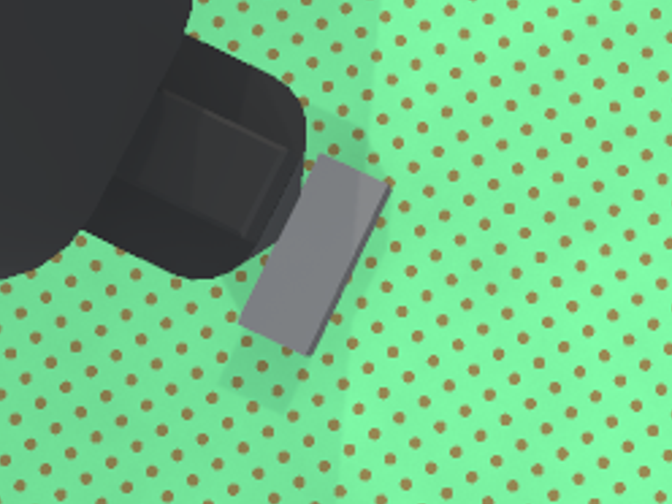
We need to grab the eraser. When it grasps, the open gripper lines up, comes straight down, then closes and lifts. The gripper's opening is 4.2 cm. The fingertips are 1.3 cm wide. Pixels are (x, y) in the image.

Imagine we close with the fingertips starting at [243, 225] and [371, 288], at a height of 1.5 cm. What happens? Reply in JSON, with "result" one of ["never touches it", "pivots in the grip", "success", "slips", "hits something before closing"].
{"result": "never touches it"}
